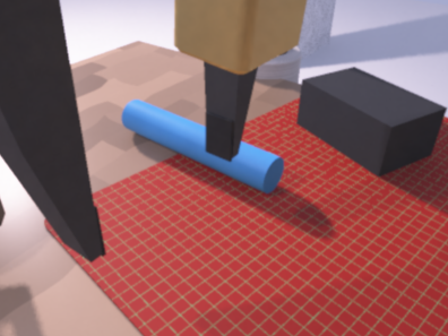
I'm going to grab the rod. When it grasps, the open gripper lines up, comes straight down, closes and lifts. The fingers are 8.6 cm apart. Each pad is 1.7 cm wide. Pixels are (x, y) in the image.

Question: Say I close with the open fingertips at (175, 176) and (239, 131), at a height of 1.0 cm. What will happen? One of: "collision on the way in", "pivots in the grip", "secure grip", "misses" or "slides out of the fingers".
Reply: secure grip
